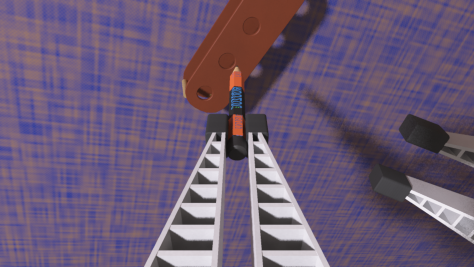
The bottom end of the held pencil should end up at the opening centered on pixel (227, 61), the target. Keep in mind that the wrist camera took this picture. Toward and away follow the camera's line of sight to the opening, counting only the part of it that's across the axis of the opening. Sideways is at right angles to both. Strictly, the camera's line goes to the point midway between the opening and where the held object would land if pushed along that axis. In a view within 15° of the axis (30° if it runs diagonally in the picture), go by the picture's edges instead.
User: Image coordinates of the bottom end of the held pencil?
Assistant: (237, 66)
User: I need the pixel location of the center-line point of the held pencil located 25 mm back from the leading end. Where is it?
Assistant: (237, 83)
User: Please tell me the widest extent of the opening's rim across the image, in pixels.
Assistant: 16
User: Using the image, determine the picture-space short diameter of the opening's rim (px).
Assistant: 15
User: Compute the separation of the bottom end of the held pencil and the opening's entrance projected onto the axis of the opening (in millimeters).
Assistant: 43.8
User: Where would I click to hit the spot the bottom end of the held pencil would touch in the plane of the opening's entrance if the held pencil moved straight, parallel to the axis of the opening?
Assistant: (226, 44)
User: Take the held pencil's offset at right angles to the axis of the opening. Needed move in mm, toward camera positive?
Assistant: -12.5 mm
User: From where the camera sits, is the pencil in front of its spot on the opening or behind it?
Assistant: in front
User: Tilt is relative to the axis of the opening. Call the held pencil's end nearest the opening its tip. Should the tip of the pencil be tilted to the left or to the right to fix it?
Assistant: The tip should be tilted to the left.
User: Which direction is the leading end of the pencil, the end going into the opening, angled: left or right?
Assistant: right
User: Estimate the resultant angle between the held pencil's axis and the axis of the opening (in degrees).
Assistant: 11
